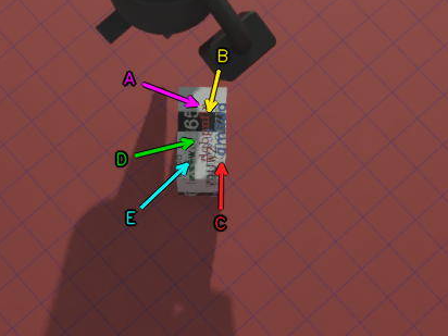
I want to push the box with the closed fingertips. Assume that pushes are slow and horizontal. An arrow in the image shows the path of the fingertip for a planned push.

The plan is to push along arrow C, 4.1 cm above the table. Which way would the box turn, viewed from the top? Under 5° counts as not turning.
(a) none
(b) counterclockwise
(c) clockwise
b
